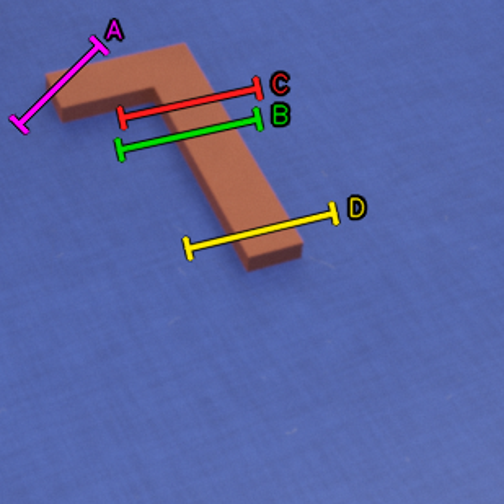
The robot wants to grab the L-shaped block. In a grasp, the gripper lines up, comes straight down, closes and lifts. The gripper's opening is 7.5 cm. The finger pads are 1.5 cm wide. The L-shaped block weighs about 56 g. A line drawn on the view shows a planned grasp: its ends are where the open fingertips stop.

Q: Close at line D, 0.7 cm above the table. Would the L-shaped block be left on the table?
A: No
